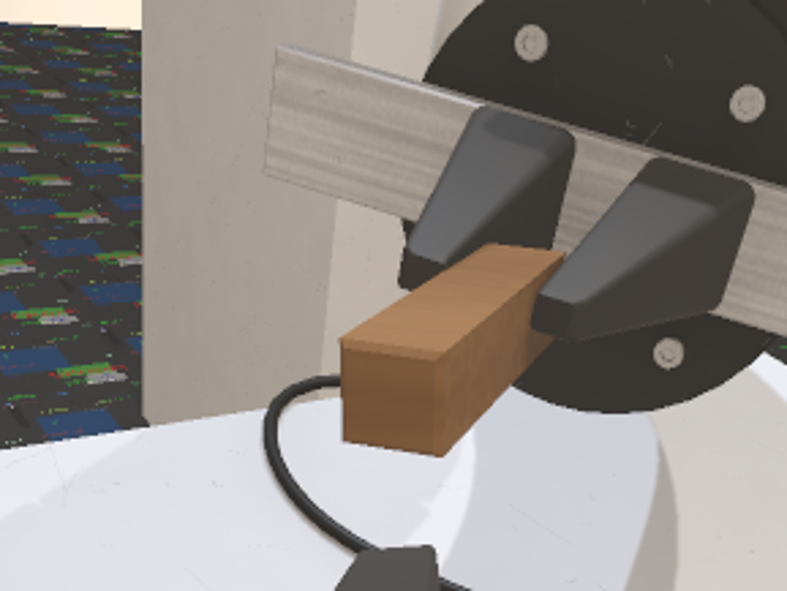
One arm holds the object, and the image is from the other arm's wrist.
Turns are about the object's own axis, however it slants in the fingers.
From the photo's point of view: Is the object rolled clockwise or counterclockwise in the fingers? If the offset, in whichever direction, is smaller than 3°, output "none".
counterclockwise
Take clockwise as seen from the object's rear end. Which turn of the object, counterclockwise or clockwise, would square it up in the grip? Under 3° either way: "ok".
counterclockwise
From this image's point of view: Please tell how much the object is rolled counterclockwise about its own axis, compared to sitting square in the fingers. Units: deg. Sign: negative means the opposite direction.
10
